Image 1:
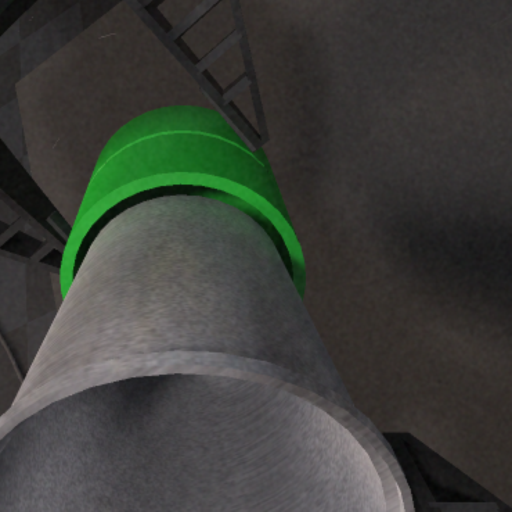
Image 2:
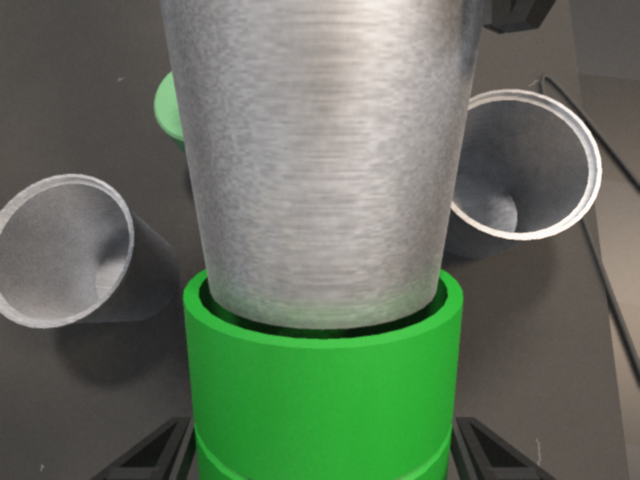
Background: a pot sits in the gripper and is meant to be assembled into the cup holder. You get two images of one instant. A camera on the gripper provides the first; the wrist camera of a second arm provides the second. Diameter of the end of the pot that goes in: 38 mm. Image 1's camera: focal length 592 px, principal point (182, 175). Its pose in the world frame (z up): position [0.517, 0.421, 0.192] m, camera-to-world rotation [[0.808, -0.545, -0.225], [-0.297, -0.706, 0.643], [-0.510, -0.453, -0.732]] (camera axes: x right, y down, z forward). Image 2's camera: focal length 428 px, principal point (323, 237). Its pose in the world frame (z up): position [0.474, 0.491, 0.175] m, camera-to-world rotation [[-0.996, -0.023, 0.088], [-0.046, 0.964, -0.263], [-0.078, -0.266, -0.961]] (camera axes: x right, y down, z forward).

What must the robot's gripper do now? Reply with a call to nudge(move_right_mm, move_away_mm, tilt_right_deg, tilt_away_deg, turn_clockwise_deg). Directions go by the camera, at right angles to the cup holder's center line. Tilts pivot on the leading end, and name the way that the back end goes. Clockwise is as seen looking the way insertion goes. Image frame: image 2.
nudge(0.0, 0.0, 0, 0, 0)
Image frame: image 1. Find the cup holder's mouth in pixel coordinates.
(183, 285)
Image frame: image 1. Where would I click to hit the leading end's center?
(183, 287)
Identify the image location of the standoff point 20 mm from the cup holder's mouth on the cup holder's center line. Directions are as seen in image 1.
(183, 356)
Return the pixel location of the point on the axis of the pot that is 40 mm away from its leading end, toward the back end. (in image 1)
(183, 464)
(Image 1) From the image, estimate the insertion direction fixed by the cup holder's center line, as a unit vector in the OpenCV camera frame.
[0.00, -0.38, 0.92]
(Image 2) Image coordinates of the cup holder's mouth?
(323, 281)
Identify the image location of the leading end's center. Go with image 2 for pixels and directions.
(323, 278)
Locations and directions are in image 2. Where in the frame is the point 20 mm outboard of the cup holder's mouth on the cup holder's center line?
(323, 164)
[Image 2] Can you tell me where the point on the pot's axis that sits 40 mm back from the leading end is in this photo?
(323, 25)
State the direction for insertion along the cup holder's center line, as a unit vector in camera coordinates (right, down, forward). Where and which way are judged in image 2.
[0.00, 0.97, 0.25]
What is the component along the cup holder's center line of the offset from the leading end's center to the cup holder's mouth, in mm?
0 mm
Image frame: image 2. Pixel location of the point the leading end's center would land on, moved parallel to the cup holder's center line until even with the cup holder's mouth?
(323, 281)
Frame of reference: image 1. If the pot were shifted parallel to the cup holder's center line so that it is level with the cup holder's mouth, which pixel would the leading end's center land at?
(183, 285)
